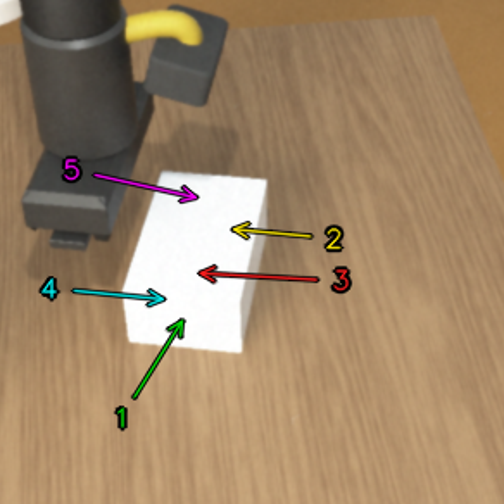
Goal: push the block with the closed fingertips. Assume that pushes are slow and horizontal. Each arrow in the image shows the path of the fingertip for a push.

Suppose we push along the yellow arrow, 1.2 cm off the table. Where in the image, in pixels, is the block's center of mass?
(200, 258)

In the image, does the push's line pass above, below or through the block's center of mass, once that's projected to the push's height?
Above it

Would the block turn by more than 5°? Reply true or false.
true
